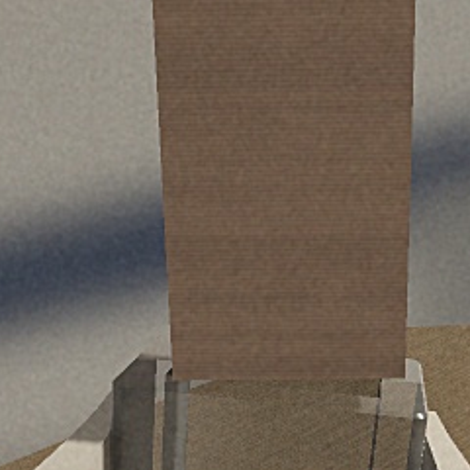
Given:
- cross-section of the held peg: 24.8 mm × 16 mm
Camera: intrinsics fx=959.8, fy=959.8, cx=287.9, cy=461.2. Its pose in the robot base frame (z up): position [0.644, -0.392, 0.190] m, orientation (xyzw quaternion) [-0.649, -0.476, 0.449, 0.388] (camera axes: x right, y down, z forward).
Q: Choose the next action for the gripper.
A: Swing the held peg's tail end 5.6° right, pivoting on its leading end. Roll it 4.0° clockwise, as seen from its tail end. Move the held peg 1.2 mm left and 7.3 mm away from the camera. Then slide it straight in.
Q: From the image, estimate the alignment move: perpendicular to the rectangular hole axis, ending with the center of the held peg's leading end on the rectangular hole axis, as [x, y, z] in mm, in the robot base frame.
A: [-7.3, 0.1, 0.6]
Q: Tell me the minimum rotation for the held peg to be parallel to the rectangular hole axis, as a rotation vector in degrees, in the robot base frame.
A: [-5, 2, 0]
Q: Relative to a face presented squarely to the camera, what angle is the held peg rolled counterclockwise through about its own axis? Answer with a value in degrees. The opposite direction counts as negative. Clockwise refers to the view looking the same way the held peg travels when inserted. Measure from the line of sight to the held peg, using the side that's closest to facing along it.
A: -1.5
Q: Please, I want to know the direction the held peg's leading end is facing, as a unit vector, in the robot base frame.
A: [-0.06, -0.19, -0.98]
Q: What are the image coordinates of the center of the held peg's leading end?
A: (290, 362)
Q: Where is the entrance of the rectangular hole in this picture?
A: (279, 369)
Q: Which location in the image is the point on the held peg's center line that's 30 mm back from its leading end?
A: (286, 81)
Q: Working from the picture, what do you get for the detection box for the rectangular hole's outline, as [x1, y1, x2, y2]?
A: [165, 344, 381, 398]
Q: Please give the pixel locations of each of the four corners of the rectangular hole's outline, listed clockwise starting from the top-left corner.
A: (191, 344), (381, 364), (381, 398), (165, 374)
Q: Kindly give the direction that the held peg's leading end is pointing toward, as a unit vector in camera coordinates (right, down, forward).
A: [0.01, 0.94, 0.33]
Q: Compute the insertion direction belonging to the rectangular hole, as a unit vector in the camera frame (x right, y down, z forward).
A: [-0.08, 0.94, 0.34]
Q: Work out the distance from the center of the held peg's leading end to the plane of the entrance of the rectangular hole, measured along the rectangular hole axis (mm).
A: 2.8 mm
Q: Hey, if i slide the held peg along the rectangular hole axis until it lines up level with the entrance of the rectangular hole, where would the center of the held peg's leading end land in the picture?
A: (288, 385)
